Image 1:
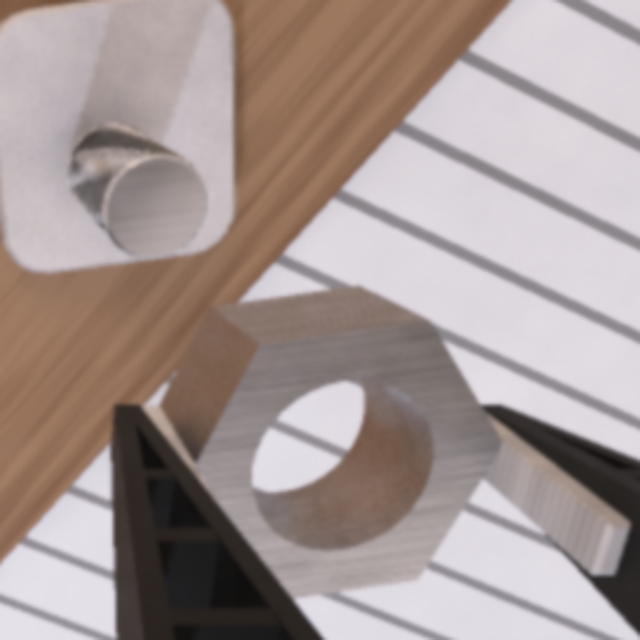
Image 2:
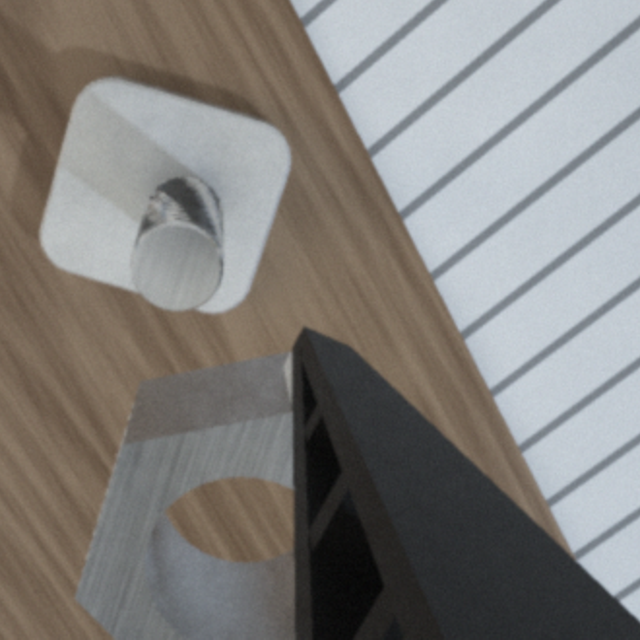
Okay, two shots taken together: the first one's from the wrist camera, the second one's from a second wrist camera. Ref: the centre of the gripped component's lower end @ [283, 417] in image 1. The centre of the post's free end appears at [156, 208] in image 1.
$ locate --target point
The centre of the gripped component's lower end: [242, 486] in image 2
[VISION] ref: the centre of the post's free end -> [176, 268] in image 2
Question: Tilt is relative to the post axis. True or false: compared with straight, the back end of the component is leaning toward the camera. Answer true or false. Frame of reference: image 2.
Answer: true
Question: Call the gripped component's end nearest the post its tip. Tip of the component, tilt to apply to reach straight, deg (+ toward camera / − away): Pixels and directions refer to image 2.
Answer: 3°
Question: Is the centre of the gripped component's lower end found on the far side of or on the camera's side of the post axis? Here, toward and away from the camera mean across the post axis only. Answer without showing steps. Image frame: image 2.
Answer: far side
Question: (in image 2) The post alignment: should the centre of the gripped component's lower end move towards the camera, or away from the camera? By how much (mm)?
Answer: 3.7 mm towards
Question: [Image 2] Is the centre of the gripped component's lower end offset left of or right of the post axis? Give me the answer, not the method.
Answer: right
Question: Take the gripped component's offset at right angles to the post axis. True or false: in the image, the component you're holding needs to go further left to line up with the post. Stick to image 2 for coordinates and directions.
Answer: True
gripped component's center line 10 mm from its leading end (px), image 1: [316, 445]
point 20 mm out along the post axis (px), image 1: [184, 232]
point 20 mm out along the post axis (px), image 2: [171, 304]
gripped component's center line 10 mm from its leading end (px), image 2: [243, 531]
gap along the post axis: 71.0 mm
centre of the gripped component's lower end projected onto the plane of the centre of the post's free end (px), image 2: [232, 288]
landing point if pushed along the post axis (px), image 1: [155, 273]
